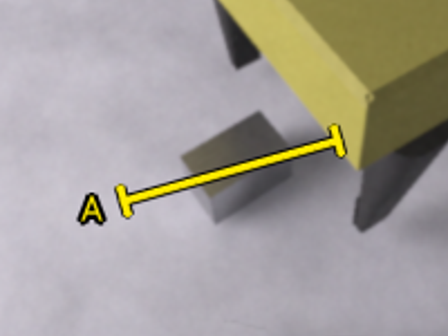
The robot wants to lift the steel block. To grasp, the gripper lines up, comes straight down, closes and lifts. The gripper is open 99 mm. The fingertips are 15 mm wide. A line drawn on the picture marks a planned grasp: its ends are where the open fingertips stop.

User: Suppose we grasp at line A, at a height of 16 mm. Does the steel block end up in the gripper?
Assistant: Yes.
